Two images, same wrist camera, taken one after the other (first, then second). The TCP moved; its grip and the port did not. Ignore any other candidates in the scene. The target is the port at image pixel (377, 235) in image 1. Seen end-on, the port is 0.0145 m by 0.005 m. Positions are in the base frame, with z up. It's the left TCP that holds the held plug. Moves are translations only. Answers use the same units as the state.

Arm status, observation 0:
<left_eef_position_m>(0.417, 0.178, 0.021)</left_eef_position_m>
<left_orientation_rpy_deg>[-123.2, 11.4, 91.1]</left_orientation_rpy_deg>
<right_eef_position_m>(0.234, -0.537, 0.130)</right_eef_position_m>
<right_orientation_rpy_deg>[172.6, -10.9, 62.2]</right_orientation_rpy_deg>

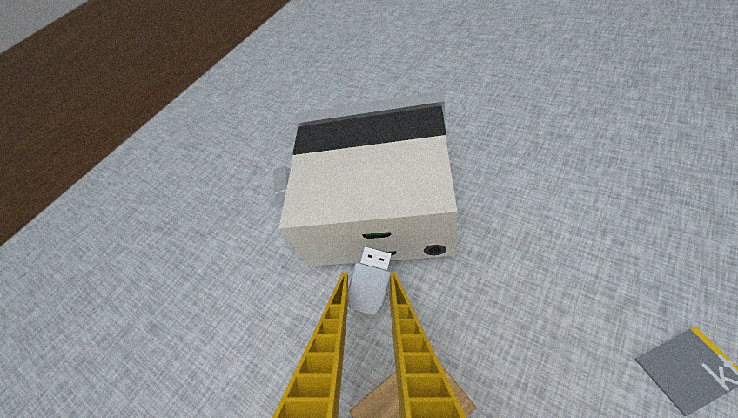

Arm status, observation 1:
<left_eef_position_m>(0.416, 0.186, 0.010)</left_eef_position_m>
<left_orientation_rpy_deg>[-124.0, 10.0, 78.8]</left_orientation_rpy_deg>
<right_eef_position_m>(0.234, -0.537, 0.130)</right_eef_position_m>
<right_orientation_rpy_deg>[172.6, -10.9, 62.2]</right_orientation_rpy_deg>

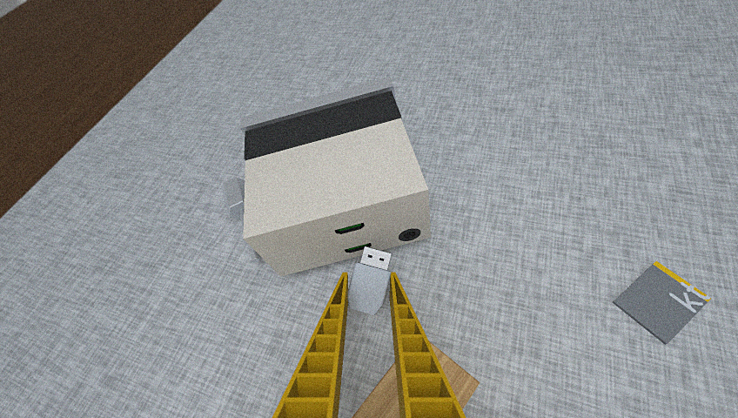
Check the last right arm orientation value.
[172.6, -10.9, 62.2]
